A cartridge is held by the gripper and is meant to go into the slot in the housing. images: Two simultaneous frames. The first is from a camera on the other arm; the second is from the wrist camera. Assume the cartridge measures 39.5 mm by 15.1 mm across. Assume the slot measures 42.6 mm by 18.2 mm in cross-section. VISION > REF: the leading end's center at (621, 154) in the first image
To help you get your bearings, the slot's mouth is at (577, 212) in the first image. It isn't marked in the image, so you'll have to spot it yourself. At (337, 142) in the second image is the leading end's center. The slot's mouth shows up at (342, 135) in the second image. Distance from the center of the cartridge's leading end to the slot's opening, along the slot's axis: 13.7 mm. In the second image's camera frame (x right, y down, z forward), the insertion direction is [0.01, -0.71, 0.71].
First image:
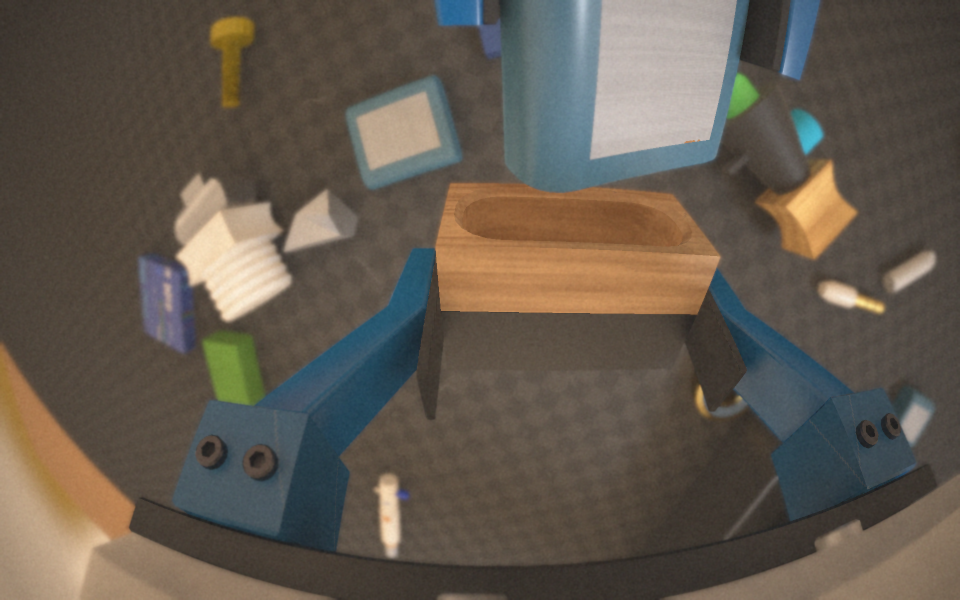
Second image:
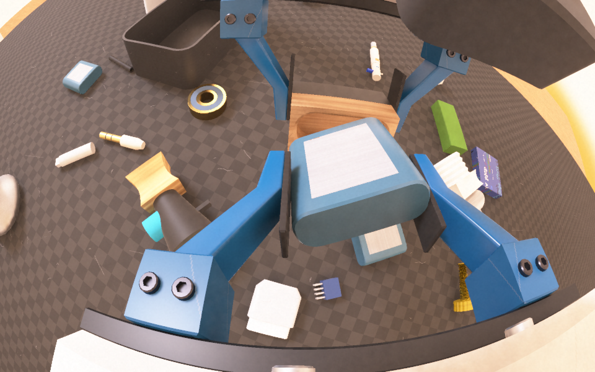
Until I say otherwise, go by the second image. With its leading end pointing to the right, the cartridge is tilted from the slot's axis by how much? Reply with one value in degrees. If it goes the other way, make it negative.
-5
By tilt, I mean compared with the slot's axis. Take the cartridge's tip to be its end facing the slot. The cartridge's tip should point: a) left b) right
b
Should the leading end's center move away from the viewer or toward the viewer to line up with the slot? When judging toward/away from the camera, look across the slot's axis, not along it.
Away
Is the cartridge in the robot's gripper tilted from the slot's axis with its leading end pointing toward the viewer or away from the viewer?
Away
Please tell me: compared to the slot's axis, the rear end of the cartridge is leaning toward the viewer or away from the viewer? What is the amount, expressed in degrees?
Toward, 6°
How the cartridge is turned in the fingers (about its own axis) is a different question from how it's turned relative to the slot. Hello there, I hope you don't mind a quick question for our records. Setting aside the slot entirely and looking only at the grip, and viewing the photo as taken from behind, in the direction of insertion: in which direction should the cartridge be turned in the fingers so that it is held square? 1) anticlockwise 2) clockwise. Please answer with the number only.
2
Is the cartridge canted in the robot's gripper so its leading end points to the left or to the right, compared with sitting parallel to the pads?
Left
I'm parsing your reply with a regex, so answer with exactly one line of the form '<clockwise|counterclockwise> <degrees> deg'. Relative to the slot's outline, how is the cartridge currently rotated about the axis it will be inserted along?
counterclockwise 24 deg
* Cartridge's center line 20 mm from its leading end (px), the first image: (636, 35)
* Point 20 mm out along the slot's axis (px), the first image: (589, 108)
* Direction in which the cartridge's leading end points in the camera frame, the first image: [0.05, 0.67, 0.74]
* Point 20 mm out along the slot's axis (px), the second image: (349, 162)
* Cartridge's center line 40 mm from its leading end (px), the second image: (362, 211)
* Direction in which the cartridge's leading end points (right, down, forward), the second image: [-0.05, -0.61, 0.79]
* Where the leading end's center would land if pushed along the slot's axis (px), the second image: (333, 125)
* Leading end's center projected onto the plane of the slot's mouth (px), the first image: (608, 226)
